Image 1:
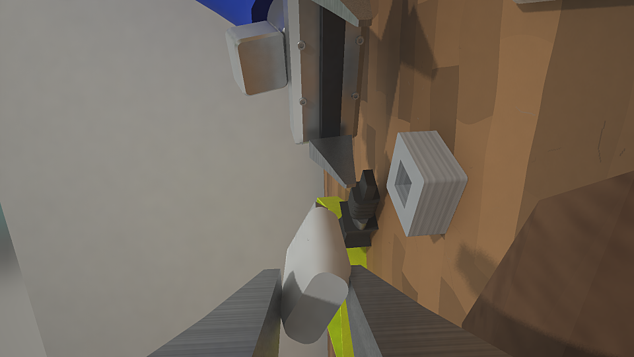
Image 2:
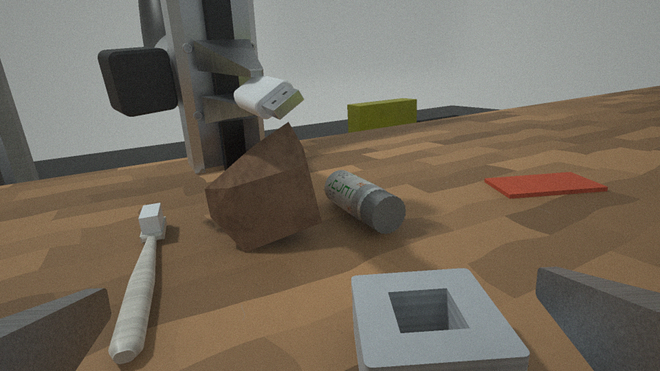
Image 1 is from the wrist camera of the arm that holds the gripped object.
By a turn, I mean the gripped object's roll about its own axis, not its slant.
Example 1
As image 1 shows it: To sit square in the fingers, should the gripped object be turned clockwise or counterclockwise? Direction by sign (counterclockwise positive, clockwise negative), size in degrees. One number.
31.9
